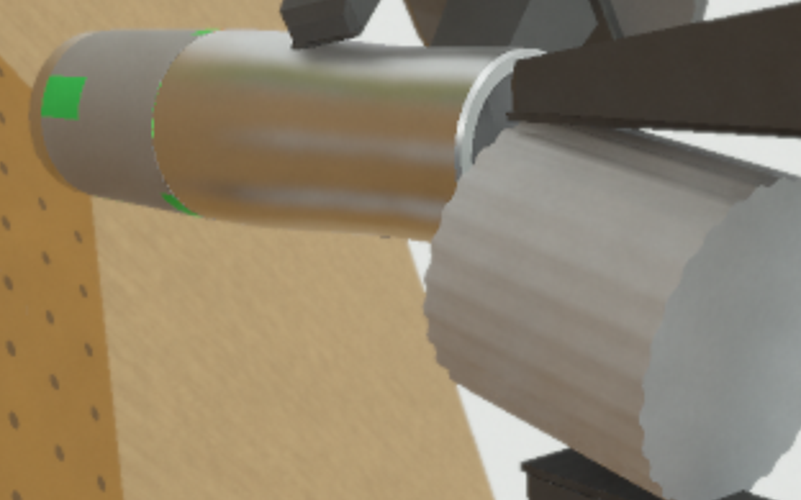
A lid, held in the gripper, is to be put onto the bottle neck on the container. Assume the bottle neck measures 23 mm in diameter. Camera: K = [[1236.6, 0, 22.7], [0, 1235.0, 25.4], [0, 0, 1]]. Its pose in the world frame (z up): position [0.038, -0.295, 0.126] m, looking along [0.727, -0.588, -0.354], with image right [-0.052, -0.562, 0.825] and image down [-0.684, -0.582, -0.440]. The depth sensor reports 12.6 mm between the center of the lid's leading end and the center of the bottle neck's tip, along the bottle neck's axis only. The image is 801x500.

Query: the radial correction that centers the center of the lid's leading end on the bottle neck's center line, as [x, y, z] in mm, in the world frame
[10.5, -8.7, 12.1]

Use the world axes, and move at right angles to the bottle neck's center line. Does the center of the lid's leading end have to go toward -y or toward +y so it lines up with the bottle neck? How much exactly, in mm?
-y, 8.7 mm

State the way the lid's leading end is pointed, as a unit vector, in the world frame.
[0.77, -0.11, -0.62]

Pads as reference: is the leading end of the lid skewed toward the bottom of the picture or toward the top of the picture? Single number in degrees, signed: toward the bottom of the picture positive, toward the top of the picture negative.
-12

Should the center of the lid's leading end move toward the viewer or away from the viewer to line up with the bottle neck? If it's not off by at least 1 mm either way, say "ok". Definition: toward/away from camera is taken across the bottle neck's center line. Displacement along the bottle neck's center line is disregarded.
away

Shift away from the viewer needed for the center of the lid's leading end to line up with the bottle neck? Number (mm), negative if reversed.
15.3

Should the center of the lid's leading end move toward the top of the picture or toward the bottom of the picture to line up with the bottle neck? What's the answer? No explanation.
up

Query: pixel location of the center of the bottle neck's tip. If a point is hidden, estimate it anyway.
x=530, y=153

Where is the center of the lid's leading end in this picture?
x=530, y=254

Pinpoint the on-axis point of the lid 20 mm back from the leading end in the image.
x=742, y=342

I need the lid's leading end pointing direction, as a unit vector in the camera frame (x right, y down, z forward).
[-0.49, -0.19, 0.85]

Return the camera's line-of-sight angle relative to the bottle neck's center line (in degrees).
53 deg

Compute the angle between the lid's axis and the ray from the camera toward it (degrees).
56 deg

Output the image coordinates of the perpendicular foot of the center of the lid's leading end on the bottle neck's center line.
x=638, y=164

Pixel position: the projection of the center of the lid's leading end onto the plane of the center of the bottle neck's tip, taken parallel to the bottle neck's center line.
x=423, y=235
